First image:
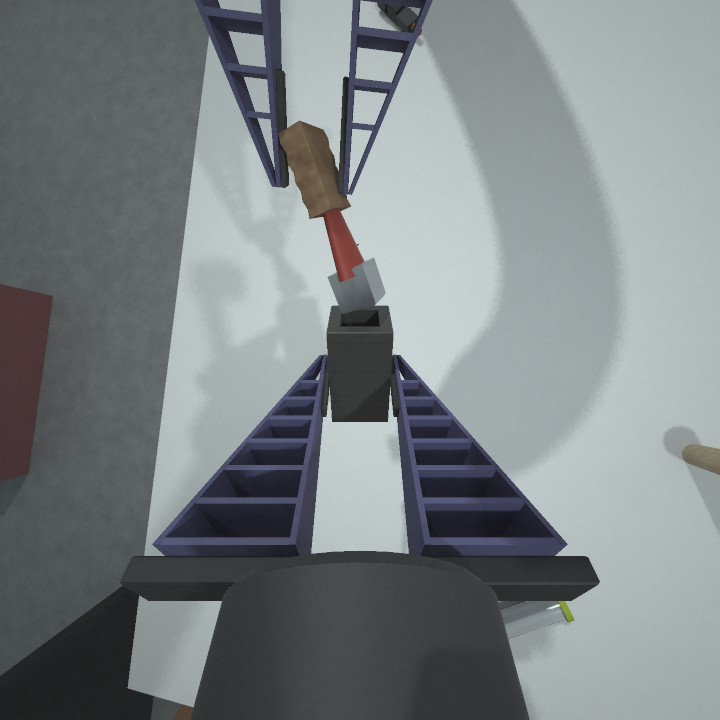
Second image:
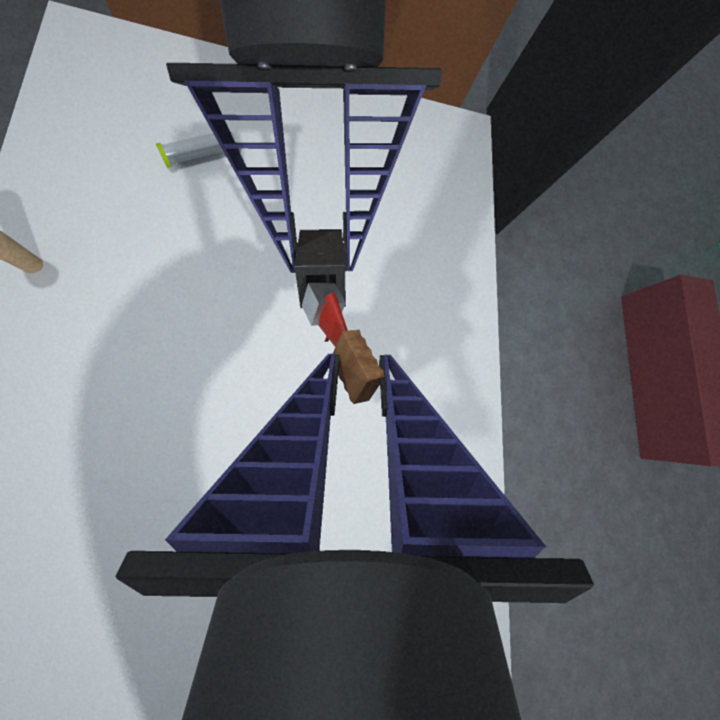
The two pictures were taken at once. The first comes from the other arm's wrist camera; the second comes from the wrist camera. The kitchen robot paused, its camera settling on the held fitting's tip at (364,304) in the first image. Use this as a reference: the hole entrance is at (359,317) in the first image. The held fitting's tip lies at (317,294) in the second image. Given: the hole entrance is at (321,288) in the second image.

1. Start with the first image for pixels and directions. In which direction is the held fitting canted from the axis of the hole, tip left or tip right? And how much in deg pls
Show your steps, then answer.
Tip at (364,304)
50 mm back along its center line: (316,170)
If it were straight, that would be at (366,156)
The difference has a component of 51.9 px left
At about 3.0 px/mm, that's 51.9 / 3.0 = 17.3 mm
Its tail end leans asin(17.3 / 50) = 20° that way, so its tip points right
Answer: right, 20°

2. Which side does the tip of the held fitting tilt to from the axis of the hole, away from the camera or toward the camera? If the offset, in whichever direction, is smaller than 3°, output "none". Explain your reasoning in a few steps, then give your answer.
If it were straight, the held fitting would be seen about 67° from end-on
It's seen about 79° from end-on
Its tail end leans 79 - 67 = 12° away from the camera, so its tip points toward the camera
Answer: toward

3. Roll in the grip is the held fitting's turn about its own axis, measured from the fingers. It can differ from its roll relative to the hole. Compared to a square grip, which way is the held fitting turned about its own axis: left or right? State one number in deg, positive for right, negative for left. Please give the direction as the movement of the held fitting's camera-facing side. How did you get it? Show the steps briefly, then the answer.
Across its tip, its midline runs from (349,308) to (380,299)
Square in the fingers, that would run from (348,310) to (381,297)
So it's rolled about 22° left
Answer: -22

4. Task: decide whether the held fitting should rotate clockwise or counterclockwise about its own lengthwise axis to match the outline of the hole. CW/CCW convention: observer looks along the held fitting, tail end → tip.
counterclockwise

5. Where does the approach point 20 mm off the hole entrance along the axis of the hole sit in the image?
(359,269)

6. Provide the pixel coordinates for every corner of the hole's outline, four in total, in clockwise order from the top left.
(341,309), (378,309), (379,326), (340,326)

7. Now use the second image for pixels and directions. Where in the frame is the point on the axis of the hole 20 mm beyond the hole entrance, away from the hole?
(321,309)

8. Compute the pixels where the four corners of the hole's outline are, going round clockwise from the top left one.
(305,275), (335,274), (336,300), (308,300)

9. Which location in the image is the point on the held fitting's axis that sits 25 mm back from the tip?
(335,328)

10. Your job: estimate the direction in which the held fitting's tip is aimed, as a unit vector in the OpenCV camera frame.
[-0.41, -0.76, 0.50]

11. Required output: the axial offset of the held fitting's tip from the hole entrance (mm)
6.2 mm

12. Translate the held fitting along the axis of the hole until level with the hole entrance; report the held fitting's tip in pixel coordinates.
(318,287)

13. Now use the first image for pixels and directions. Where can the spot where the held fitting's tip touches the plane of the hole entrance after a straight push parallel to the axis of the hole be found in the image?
(364,318)

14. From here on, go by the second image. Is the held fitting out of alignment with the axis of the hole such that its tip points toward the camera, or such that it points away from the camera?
toward

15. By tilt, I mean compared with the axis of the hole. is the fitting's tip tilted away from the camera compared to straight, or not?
no
